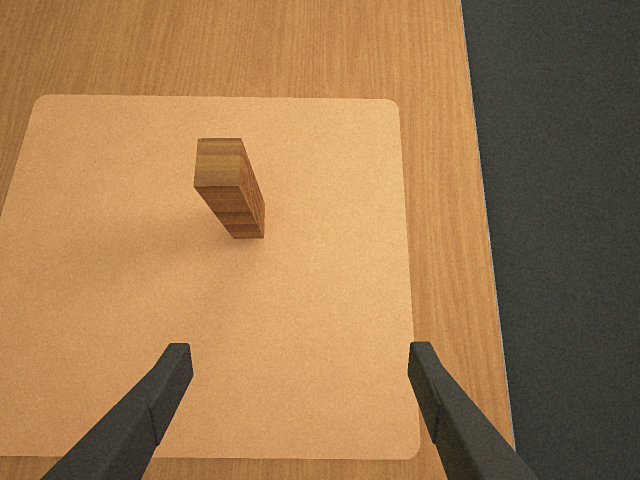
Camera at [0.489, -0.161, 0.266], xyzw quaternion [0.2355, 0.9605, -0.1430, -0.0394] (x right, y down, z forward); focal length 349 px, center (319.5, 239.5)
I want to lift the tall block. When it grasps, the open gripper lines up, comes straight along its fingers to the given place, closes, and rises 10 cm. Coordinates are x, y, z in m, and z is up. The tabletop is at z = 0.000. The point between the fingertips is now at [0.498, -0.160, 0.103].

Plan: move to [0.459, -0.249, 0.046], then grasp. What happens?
A finger hits the tall block on the way in.
